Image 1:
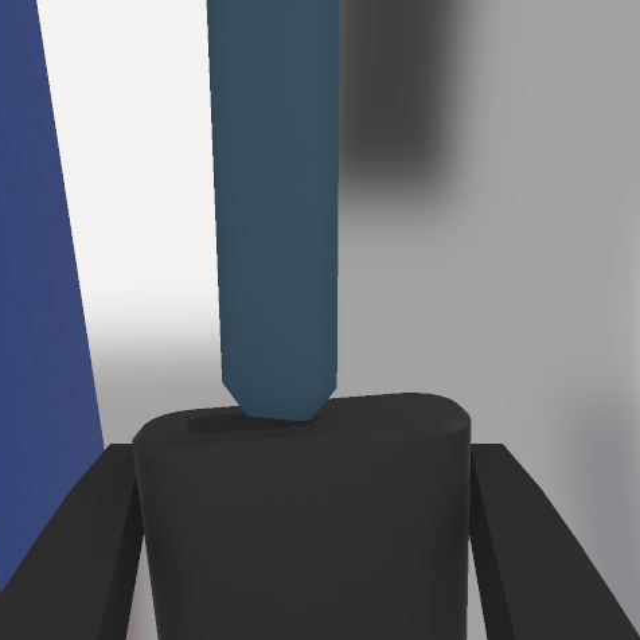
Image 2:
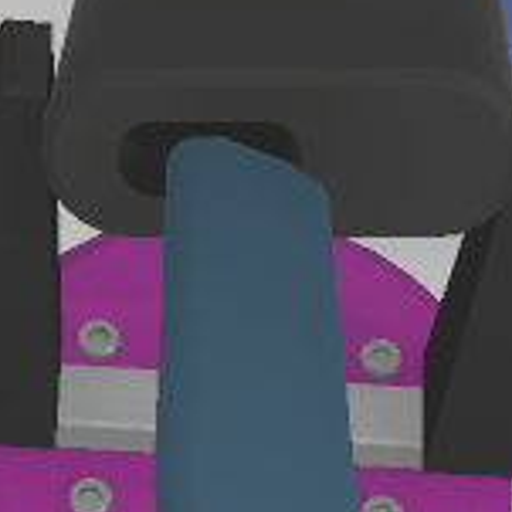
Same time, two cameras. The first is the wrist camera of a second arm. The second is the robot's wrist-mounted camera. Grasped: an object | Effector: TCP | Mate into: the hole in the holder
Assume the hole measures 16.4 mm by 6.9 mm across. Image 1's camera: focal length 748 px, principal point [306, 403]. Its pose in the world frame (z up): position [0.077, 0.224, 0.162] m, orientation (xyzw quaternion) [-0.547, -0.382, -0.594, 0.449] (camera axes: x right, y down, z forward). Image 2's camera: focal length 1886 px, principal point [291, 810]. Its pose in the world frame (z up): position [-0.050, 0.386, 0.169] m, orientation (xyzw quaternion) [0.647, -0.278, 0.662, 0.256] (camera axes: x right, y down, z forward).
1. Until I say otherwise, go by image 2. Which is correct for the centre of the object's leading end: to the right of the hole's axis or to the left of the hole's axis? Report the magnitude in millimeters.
right, 3 mm
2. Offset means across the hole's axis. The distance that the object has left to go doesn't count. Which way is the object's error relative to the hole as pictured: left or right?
Right
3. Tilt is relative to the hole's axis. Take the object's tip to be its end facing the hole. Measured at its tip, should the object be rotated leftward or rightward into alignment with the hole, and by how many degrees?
Rightward, 3°
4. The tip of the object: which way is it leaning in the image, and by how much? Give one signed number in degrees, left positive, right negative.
3°
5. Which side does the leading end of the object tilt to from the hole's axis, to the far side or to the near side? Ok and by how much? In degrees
far side, 1°
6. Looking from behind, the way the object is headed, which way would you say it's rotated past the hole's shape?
Clockwise.
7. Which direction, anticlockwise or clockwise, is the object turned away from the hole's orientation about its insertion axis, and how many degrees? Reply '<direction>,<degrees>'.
clockwise,23
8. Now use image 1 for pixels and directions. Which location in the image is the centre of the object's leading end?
[279, 414]
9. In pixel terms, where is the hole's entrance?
[251, 420]
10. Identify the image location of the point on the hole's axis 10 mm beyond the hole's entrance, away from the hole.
[245, 342]
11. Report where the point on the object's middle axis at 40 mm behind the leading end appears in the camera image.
[273, 63]
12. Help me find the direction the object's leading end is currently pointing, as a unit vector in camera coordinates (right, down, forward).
[0.01, 0.95, 0.30]
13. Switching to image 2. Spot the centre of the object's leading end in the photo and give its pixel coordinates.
[248, 164]
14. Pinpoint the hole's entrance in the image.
[209, 159]
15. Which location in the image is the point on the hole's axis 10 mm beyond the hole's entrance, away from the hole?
[203, 214]
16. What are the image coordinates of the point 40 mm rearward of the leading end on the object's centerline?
[255, 414]
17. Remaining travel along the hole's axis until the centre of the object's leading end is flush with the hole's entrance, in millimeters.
1 mm
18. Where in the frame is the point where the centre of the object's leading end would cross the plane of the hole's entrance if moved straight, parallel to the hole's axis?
[248, 161]
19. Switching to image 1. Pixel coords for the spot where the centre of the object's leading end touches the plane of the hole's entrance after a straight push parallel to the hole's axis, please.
[279, 419]
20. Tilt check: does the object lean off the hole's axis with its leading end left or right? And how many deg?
left, 3°
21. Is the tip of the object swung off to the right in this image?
No.
